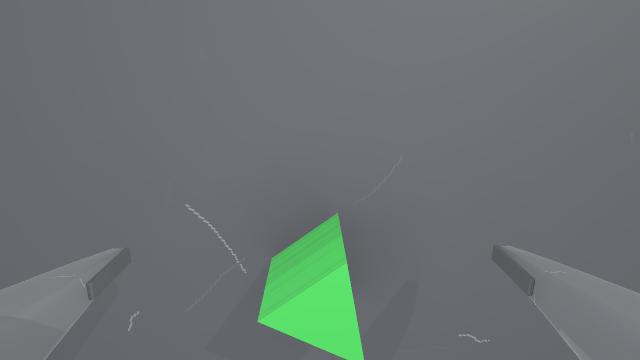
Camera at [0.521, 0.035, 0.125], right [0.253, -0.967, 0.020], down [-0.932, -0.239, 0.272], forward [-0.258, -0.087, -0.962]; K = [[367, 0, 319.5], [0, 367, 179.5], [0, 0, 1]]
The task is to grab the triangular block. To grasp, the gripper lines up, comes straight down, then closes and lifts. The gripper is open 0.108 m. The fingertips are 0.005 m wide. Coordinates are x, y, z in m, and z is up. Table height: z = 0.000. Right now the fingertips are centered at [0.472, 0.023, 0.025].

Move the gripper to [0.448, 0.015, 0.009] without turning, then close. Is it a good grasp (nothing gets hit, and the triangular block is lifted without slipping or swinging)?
Yes

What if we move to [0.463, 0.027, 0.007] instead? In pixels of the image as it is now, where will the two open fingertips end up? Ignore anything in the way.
[139, 248] and [448, 246]
